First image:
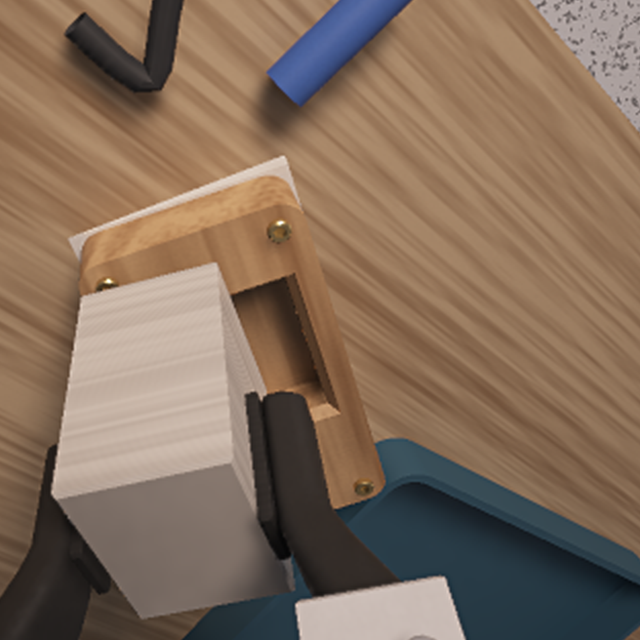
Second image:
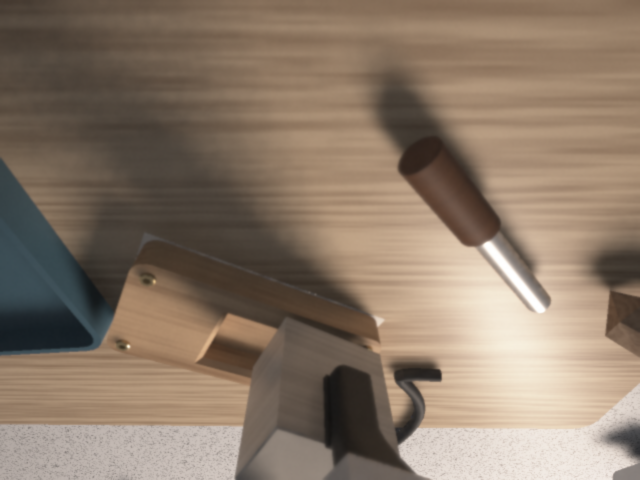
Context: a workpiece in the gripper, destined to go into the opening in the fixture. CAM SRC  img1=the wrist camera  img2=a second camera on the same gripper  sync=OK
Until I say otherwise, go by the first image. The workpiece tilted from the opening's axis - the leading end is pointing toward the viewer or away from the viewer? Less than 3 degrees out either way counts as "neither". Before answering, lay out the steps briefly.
Leading end at (178, 342)
30 mm back along its center line: (180, 488)
If it were straight, that would be at (195, 474)
The difference has a component of 11.6 px away from the viewer
At about 4.33 px/mm, that's 11.6 / 4.33 = 2.7 mm
Its rear end leans asin(2.7 / 30) = 5° that way, so its leading end points toward the viewer
So: toward
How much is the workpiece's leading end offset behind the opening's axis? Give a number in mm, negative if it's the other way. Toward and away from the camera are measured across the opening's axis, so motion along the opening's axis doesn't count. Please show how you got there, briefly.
The first image: leading end at (178, 342), opening at (249, 370)
The second image: leading end at (316, 359), opening at (263, 355)
Let g be the gap along the axis, d the offset away from the first image's camera, and s the offset to the right in the first image
s ≈ -13.1 mm
In the first image it looks -8.0 mm out along the axis: 0.71 g + 0.7 d + 0.04 s = -8.0
In the second image it looks 0.1 mm out along the axis: 0.82 g - 0.28 d + 0.51 s = 0.1
Solving: g = 3.4 mm, d = -14.2 mm
So: -14.2
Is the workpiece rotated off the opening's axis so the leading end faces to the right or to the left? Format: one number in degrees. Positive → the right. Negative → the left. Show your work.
Leading end at (178, 342)
30 mm back along its center line: (180, 488)
If it were straight, that would be at (195, 474)
The difference has a component of 17.5 px to the left
At about 6.28 px/mm, that's 17.5 / 6.28 = 2.8 mm
Its rear end leans asin(2.8 / 30) = 5° that way, so its leading end points to the right
So: 5
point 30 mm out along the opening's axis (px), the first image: (280, 498)
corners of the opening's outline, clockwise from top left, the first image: (159, 326), (287, 283), (330, 410), (214, 447)
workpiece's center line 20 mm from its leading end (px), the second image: (316, 409)
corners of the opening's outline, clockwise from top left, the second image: (227, 317), (326, 348), (292, 386), (201, 361)
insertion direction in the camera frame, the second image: [-0.03, -0.61, 0.79]
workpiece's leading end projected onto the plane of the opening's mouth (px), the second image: (315, 350)
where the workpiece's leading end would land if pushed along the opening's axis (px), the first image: (177, 331)
